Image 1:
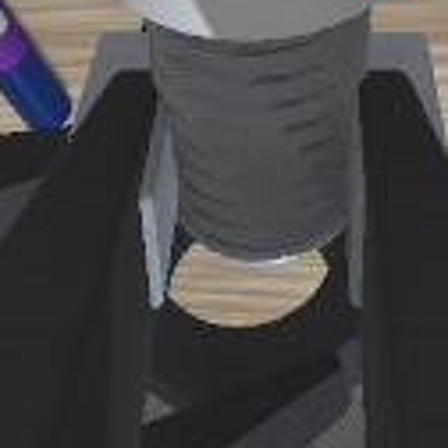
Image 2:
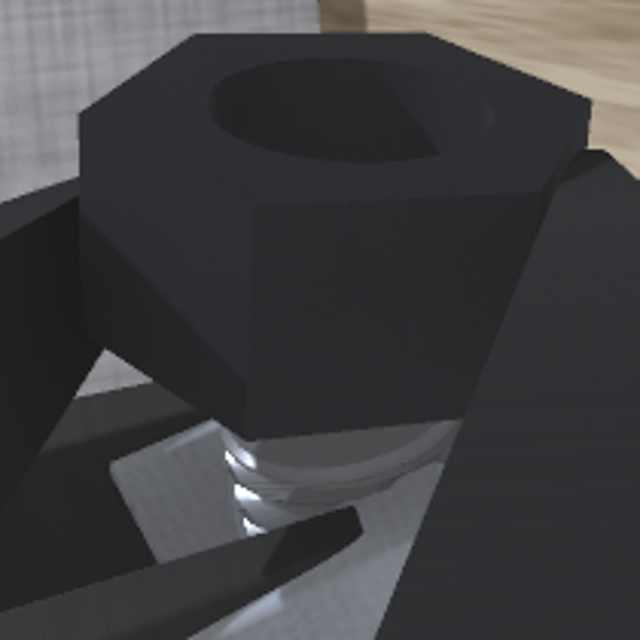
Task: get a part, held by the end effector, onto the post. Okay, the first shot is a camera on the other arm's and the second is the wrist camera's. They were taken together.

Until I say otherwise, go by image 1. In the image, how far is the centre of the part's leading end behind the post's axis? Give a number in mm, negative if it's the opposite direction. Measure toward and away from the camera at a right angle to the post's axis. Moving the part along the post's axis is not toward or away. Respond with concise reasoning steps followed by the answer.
Image 1: leading end at (242, 236), post at (265, 188)
Image 2: leading end at (340, 314), post at (342, 396)
Let g be the gap along the axis, d the offset away from image 1's camera, and s the offset to the right in image 1
s ≈ -3.3 mm
In image 1 it looks 6.1 mm out along the axis: 0.62 g - 0.78 d - 0.02 s = 6.1
In image 2 it looks 7.2 mm out along the axis: 0.83 g + 0.01 d + 0.56 s = 7.2
Solving: g = 10.9 mm, d = 0.9 mm
So: 0.9

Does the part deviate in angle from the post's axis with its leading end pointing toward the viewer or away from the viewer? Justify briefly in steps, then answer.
Leading end at (242, 236)
20 mm back along its center line: (250, 294)
If it were straight, that would be at (248, 318)
The difference has a component of 22.3 px away from the viewer
At about 5.97 px/mm, that's 22.3 / 5.97 = 3.7 mm
Its tail end leans asin(3.7 / 20) = 11° that way, so its leading end points toward the viewer
So: Toward

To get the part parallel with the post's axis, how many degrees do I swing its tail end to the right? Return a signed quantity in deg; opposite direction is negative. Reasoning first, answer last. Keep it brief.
Leading end at (242, 236)
20 mm back along its center line: (250, 294)
If it were straight, that would be at (248, 318)
The difference has a component of 3.6 px to the right
At about 6.86 px/mm, that's 3.6 / 6.86 = 0.5 mm
Its tail end leans asin(0.5 / 20) = 1° that way, so its leading end points to the left
So: -1
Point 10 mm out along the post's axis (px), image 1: (267, 236)
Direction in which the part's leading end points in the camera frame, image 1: [-0.01, -0.58, -0.82]
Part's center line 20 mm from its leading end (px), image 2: (351, 110)
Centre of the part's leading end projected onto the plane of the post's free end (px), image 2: (356, 413)
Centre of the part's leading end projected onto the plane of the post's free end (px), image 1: (238, 183)

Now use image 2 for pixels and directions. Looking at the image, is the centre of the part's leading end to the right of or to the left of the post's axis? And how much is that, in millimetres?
Right, 1.0 mm
